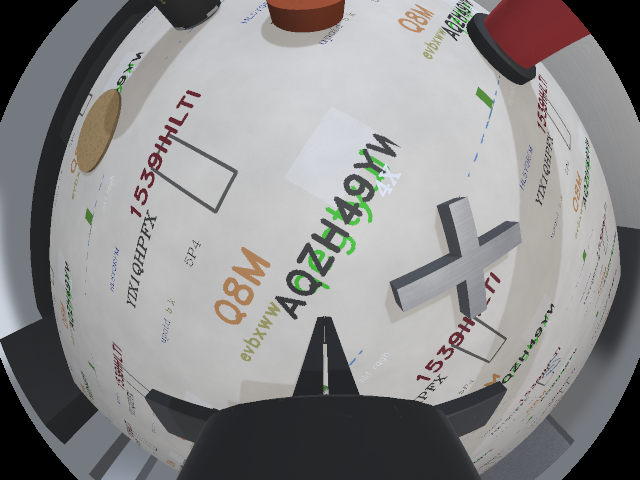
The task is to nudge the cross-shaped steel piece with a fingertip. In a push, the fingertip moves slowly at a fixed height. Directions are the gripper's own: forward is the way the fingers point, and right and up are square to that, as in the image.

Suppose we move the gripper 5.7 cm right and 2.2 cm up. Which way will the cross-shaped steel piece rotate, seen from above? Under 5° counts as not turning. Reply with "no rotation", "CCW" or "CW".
no rotation

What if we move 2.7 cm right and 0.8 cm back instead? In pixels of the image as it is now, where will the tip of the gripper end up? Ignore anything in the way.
[369, 322]

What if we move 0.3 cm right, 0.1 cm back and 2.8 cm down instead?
[329, 355]
